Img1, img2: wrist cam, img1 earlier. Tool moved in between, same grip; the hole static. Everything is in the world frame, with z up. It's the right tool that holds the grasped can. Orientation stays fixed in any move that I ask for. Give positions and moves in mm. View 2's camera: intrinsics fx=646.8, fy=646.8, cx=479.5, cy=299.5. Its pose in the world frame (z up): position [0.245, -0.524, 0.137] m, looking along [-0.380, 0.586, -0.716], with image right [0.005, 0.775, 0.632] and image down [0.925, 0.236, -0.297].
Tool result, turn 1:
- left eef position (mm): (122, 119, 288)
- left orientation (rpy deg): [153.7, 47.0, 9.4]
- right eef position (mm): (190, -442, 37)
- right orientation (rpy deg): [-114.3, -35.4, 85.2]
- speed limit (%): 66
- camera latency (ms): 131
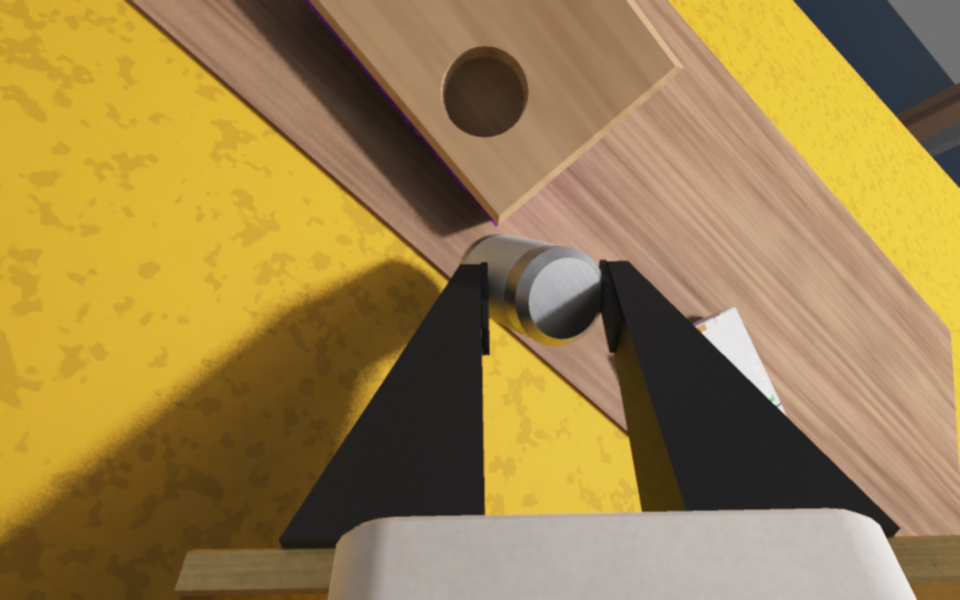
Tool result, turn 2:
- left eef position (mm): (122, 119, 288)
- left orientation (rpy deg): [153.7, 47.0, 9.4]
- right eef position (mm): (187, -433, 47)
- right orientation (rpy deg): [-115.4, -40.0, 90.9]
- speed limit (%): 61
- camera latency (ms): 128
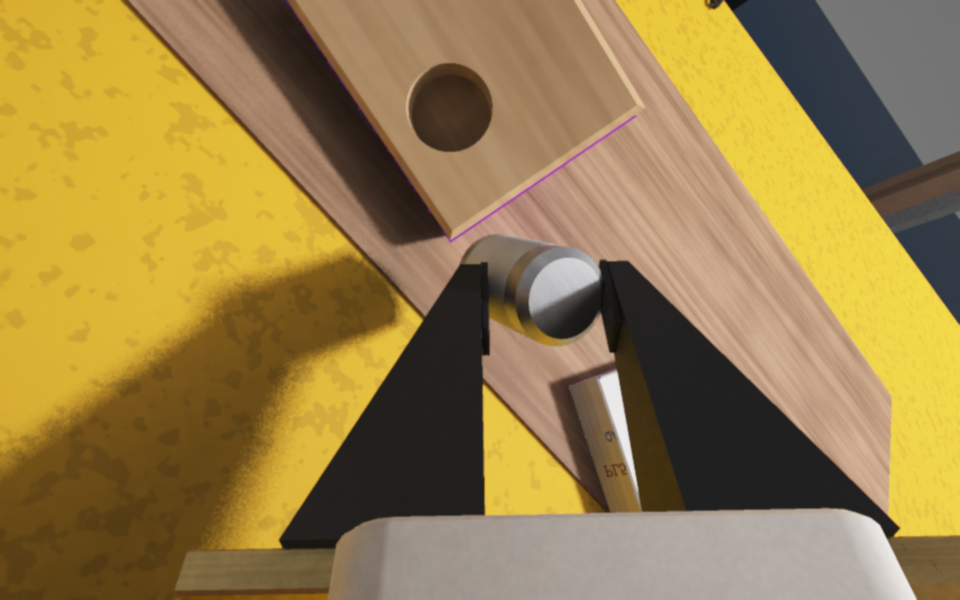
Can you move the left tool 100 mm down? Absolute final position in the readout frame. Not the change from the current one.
(122, 119, 188)
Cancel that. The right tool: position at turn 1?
(190, -442, 37)
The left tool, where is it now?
(122, 119, 288)
